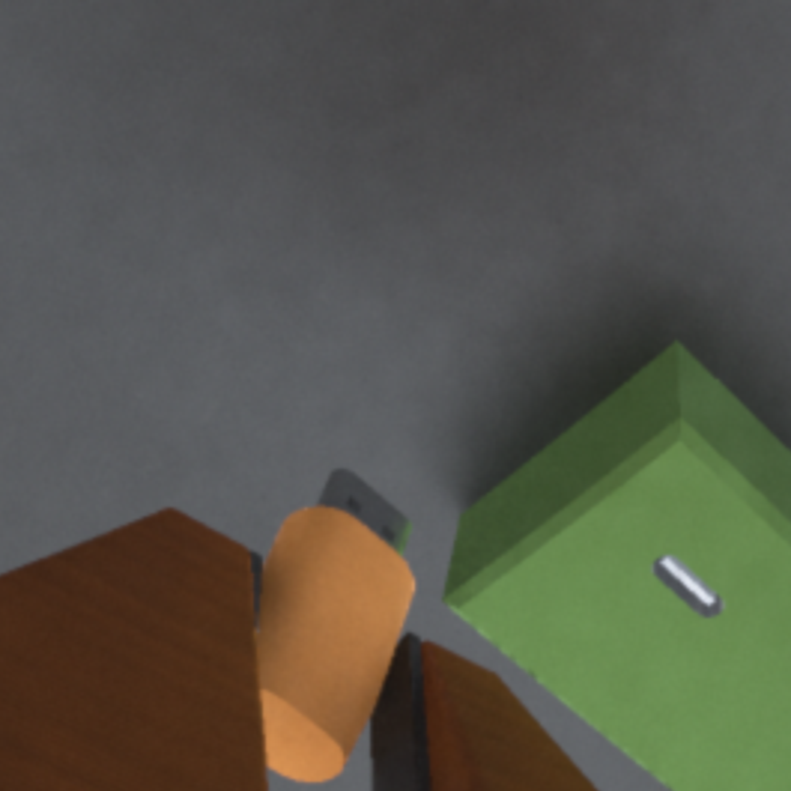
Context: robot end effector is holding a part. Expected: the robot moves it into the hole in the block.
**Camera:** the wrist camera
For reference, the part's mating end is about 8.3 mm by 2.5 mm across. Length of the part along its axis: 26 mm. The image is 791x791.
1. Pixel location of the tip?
(371, 500)
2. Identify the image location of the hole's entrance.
(688, 587)
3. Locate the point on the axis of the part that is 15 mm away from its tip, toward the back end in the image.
(321, 626)
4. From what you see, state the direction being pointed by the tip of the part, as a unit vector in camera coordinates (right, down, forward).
[0.25, -0.42, 0.88]
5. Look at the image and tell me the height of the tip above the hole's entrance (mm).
10.4 mm
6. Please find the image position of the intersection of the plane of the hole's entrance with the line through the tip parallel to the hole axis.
(391, 437)
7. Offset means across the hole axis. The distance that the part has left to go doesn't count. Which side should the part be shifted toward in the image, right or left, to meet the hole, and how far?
Right, 27.8 mm
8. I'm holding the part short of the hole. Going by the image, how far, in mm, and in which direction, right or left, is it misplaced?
27.8 mm, left
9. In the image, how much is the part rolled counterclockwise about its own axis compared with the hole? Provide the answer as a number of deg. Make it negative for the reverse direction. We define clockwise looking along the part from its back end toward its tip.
0
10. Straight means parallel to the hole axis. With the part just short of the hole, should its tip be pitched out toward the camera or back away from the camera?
Back away from the camera
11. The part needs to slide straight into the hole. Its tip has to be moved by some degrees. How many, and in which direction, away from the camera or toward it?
7 degrees, away from the camera.
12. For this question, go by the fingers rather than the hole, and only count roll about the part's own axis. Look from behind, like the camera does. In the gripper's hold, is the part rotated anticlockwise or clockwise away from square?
It's rotated clockwise by 7 degrees.
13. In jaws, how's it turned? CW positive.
+7°
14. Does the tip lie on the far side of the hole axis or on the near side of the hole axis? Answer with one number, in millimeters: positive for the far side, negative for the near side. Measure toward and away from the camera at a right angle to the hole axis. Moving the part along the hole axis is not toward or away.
-12.5
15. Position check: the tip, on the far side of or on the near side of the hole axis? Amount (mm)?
near side, 12.5 mm
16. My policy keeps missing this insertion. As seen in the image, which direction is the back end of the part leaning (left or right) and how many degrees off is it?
Left, 4 degrees
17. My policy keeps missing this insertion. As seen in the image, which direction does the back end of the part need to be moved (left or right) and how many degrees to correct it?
Right, 4 degrees
